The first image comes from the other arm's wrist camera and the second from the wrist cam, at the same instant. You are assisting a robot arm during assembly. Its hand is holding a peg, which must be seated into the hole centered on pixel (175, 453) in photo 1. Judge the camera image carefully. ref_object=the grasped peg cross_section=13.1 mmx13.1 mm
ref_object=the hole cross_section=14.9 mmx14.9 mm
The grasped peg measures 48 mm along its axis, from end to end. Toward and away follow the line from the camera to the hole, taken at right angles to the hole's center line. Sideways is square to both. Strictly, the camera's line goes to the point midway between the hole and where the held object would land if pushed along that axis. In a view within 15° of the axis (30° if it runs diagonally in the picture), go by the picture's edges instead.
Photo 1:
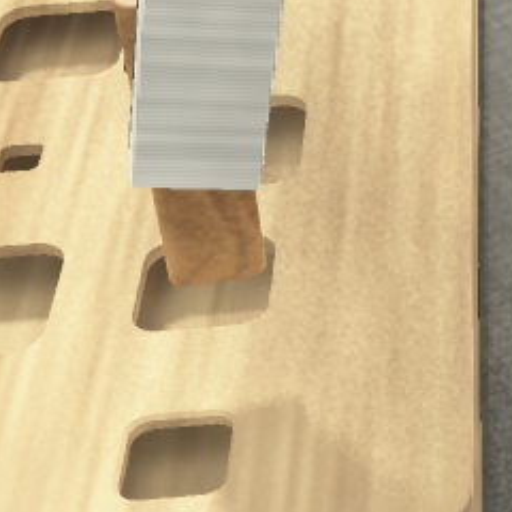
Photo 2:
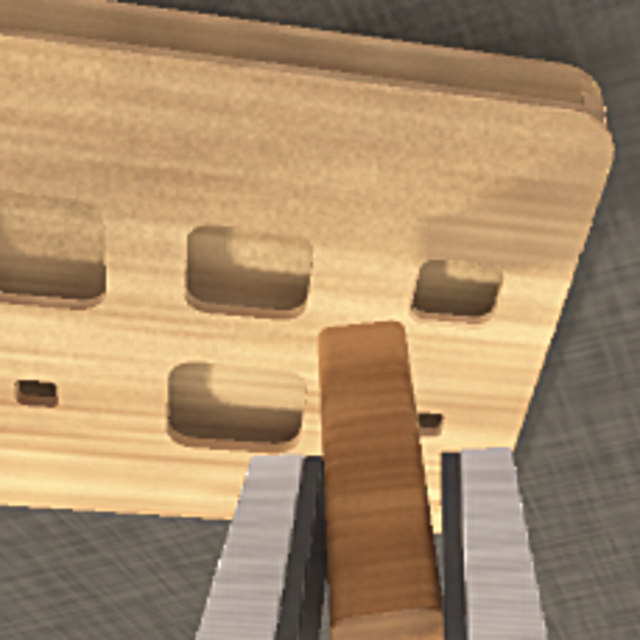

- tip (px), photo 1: [215, 249]
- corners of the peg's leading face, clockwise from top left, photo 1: [163, 223], [257, 210], [268, 275], [170, 290]
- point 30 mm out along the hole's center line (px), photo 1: [124, 298]
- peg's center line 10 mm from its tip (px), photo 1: [206, 197]
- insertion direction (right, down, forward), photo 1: [0.04, 0.76, 0.65]
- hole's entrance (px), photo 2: [457, 295]
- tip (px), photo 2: [363, 354]
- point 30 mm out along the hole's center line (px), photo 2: [464, 436]
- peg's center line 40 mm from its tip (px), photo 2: [384, 586]
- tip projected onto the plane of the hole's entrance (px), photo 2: [367, 250]
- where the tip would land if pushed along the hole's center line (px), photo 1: [246, 364]
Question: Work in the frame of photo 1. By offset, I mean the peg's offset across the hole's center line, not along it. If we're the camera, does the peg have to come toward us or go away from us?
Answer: toward us
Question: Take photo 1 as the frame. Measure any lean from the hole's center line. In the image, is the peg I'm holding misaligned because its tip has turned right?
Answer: No
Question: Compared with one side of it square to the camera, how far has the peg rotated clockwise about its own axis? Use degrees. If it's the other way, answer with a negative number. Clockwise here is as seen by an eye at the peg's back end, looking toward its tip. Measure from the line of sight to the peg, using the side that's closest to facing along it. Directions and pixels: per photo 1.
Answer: 2
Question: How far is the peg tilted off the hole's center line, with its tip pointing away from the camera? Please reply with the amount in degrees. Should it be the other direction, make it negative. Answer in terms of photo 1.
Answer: 6
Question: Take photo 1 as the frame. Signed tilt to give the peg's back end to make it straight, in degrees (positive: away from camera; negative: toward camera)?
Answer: +6°
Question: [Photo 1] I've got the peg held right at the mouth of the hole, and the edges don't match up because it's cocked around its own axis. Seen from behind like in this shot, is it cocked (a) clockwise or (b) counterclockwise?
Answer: b
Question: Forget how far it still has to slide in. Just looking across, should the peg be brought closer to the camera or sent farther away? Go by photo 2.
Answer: farther away
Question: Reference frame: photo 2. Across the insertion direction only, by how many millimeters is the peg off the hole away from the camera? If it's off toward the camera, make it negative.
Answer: -11 mm
